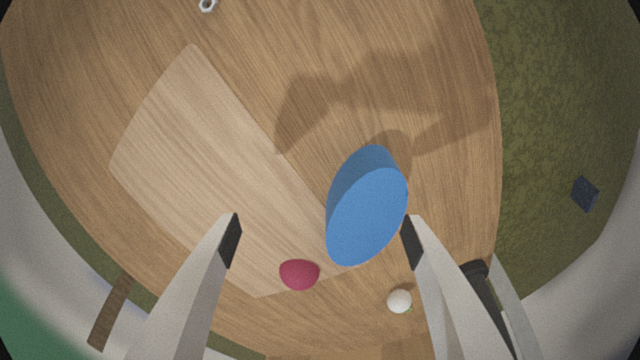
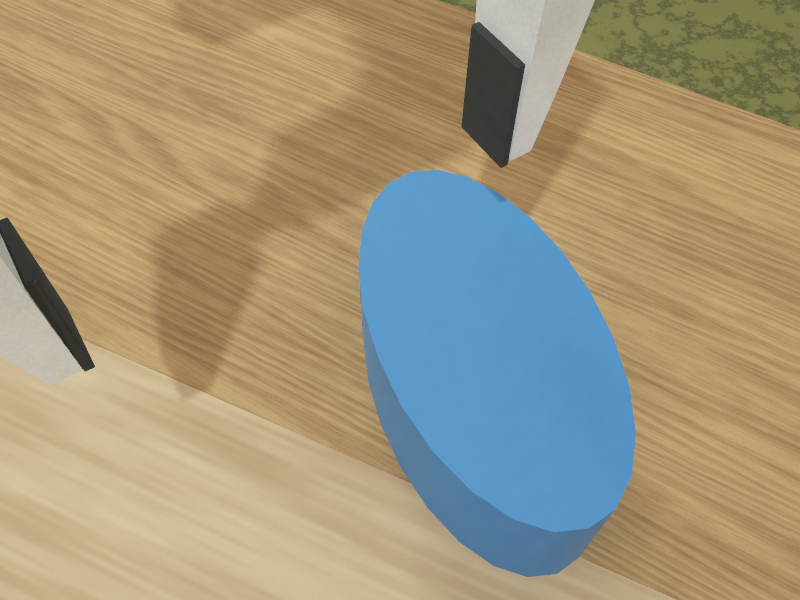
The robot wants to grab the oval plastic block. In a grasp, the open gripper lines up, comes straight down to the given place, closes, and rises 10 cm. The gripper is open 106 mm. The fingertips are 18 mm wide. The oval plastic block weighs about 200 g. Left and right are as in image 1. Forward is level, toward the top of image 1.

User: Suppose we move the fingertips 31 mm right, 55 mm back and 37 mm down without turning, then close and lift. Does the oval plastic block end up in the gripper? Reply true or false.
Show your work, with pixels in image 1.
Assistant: Open fingertips: (297, 239) and (408, 237)
Their height above the table: 33 mm
Way in: clear.
The fingers overlap it by 8 mm from their tips.
Width at the pads: 58 mm
Once gripped, the pads press on it about 10° from head-on.
Weight: about 200 g
Center of mass: (361, 211), 24 mm horizontally from the middle of where it's gripped
The pads can hold that.
Answer: true

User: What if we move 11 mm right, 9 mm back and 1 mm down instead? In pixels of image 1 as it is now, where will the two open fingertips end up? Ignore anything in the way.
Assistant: (258, 231) and (413, 231)

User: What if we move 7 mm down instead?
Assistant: (242, 215) and (399, 217)
